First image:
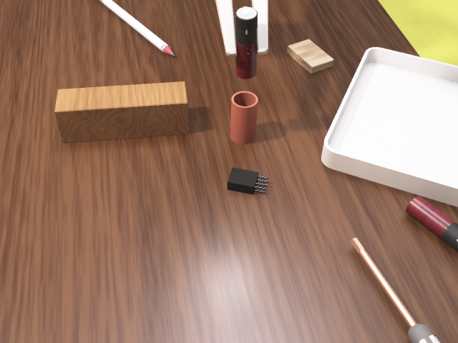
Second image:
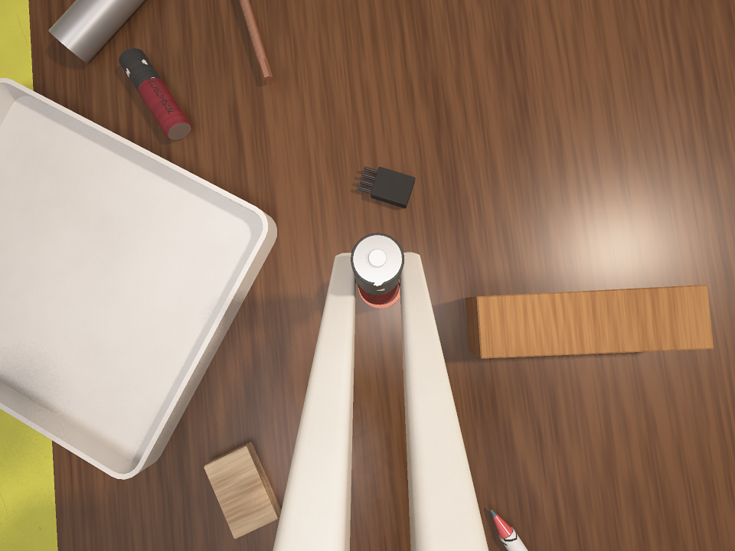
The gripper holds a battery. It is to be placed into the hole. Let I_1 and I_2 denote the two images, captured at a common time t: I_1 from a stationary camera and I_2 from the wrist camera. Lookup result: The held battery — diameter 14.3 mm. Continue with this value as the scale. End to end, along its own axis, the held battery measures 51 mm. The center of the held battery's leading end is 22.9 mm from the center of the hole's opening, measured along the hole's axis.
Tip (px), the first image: [246, 72]
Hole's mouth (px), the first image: [244, 99]
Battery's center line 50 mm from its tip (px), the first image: [246, 12]
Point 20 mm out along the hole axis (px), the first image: [245, 77]
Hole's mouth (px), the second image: [380, 285]
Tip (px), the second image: [377, 285]
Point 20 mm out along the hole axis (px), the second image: [378, 283]
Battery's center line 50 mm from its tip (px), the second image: [377, 258]
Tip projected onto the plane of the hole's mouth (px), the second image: [380, 288]
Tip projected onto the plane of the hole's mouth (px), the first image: [244, 98]

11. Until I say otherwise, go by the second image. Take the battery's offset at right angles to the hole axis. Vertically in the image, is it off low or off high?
Low

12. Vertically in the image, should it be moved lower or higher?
Higher

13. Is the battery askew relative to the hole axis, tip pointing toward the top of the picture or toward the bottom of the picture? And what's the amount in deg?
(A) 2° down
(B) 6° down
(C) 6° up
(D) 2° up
B
